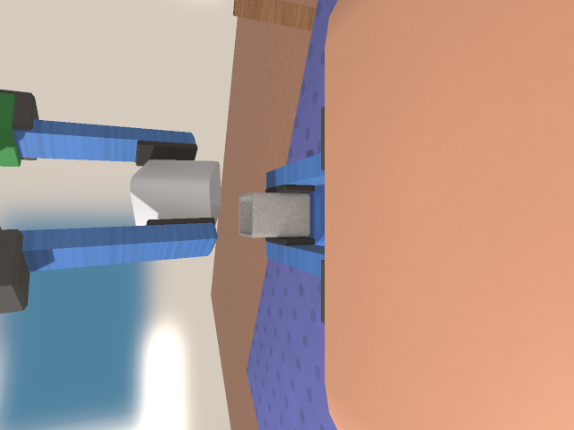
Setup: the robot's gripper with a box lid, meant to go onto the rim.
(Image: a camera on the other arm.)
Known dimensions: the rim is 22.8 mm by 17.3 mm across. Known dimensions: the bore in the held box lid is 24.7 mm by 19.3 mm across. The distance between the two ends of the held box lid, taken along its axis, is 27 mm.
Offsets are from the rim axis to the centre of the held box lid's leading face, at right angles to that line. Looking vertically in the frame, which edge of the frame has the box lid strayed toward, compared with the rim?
The top edge

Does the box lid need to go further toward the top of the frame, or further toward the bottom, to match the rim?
Further toward the bottom

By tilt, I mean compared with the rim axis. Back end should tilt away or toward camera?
toward
